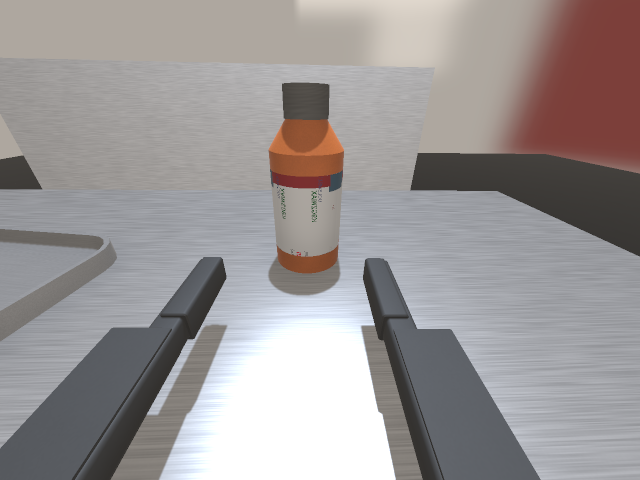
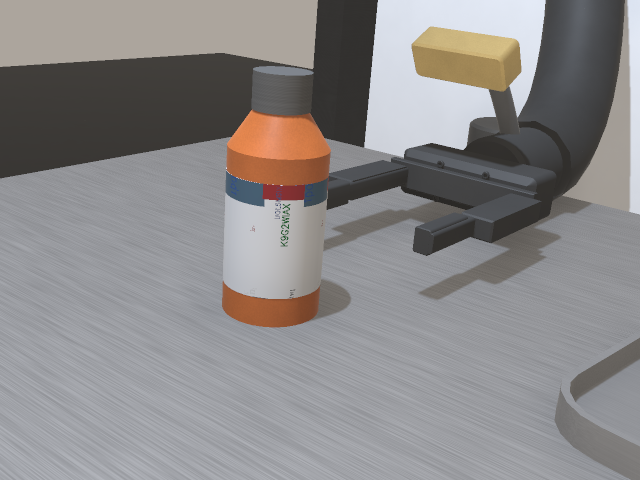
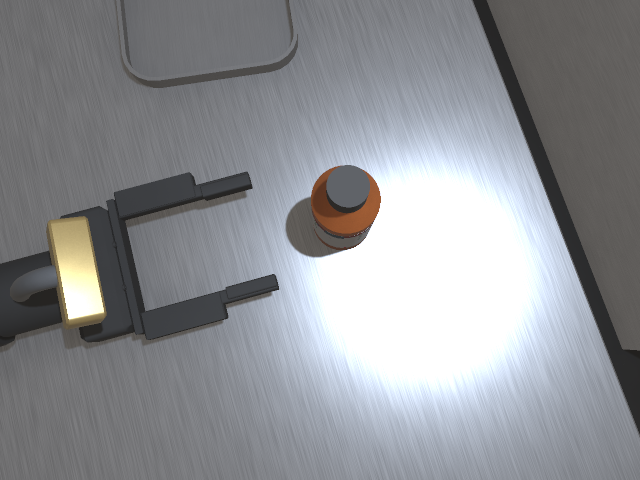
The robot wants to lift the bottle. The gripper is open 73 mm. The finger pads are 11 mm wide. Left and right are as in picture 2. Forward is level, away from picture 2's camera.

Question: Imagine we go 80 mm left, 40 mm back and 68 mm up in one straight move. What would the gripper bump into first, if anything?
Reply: The bottle
